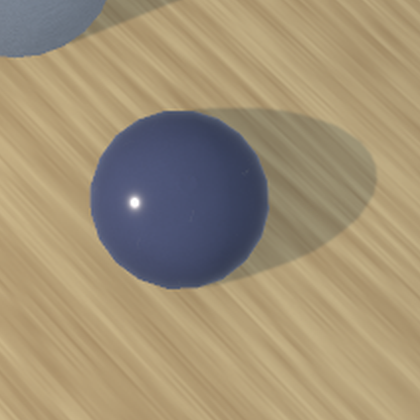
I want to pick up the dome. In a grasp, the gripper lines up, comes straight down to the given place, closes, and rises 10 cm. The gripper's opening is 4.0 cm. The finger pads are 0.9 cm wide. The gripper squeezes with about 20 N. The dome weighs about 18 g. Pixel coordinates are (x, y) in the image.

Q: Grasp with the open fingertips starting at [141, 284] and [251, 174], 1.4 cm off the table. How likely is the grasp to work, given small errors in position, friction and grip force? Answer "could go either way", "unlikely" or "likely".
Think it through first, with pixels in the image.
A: Way in: a finger hits the dome at [244, 159].
Answer: unlikely
